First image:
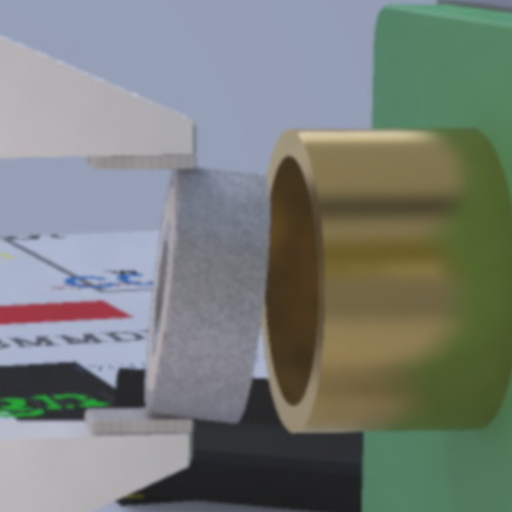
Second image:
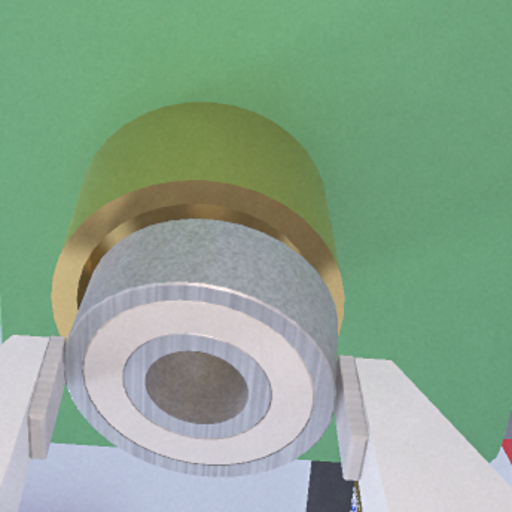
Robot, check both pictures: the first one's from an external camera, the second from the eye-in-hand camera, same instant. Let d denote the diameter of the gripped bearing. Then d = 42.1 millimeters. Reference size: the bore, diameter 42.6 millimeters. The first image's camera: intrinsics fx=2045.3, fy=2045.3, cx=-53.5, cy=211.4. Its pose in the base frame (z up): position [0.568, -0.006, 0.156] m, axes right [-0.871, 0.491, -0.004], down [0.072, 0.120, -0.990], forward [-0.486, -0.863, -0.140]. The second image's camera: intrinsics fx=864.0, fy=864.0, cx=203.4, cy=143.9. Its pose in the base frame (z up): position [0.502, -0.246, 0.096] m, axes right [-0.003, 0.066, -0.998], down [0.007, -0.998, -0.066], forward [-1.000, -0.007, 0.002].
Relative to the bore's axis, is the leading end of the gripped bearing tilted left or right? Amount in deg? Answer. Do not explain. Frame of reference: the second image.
right, 7°

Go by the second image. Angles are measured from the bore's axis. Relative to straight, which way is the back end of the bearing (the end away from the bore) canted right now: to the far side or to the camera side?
Far side

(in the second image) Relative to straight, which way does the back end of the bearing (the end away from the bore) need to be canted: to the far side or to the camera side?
Camera side

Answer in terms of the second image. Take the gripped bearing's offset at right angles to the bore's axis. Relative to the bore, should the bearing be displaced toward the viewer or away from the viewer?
Away from the viewer

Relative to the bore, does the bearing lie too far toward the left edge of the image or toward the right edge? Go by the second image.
It lies too far toward the right edge.

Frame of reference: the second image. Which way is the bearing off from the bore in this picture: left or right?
right
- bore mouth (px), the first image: (289, 280)
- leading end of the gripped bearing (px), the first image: (249, 298)
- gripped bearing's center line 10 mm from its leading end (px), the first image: (189, 291)
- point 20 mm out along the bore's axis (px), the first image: (172, 282)
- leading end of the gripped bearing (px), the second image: (210, 320)
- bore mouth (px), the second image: (197, 307)
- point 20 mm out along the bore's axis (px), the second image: (192, 387)
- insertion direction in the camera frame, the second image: [0.03, -0.45, 0.89]
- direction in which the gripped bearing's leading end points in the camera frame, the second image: [0.15, -0.53, 0.83]
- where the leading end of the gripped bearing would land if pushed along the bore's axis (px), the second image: (211, 292)
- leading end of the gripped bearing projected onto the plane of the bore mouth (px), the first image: (293, 297)
